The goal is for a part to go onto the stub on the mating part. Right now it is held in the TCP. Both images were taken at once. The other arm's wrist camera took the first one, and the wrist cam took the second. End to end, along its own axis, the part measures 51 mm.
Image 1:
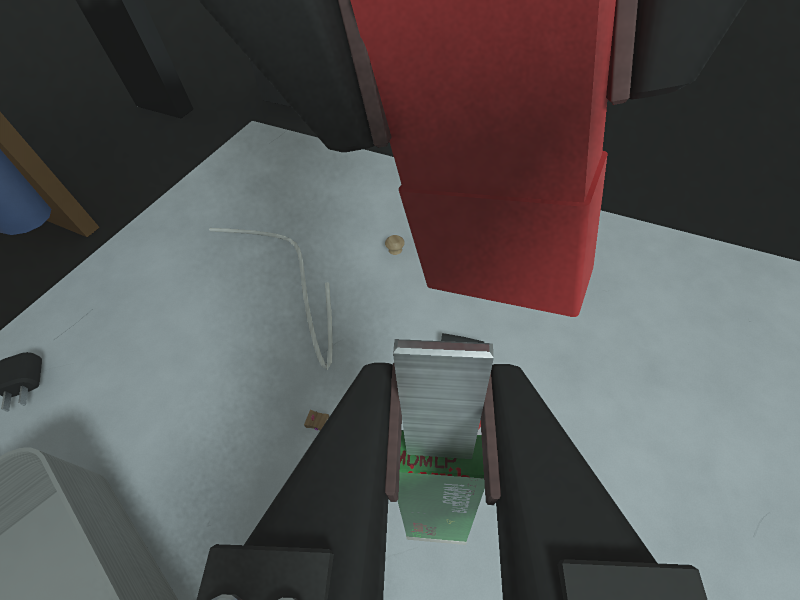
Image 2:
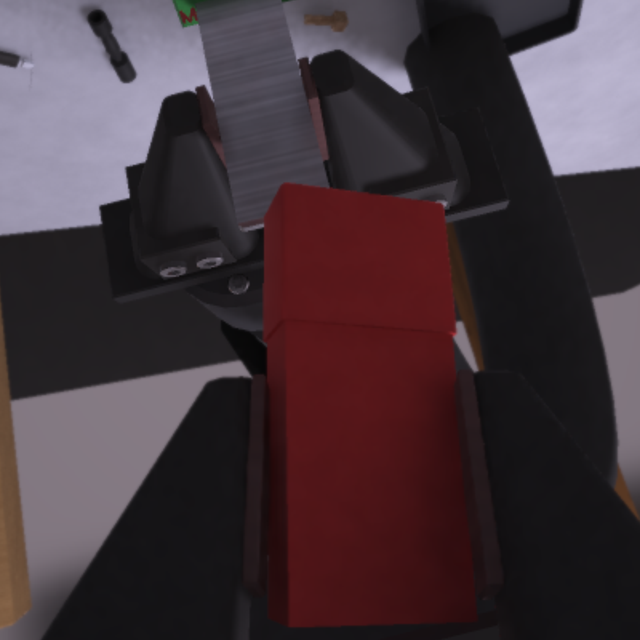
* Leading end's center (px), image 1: (506, 277)
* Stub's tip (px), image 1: (443, 346)
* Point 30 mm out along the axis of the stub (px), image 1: (449, 172)
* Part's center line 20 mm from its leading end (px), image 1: (495, 160)
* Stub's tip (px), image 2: (287, 219)
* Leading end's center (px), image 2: (352, 209)
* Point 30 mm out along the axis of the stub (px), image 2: (330, 409)
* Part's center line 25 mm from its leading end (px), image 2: (360, 388)
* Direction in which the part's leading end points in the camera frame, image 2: [0.00, -0.93, 0.37]
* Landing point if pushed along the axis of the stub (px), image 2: (343, 176)
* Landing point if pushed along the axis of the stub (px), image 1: (502, 299)

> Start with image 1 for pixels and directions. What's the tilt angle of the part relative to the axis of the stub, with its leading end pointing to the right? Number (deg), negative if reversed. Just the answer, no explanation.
+11.3

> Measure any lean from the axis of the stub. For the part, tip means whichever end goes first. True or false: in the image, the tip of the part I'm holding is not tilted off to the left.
True

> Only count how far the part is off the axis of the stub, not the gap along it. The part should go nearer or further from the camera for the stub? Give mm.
Nearer, 10 mm.

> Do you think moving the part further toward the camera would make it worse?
No

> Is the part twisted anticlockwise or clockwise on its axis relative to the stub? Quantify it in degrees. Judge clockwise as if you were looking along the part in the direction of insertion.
21.8 degrees clockwise

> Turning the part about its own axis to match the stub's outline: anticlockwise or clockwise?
Anticlockwise

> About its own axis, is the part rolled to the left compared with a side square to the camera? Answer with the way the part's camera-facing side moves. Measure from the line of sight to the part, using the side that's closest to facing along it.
Yes

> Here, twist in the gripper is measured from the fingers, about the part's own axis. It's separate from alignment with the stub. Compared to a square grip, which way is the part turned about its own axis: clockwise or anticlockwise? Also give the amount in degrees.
20.8 degrees clockwise
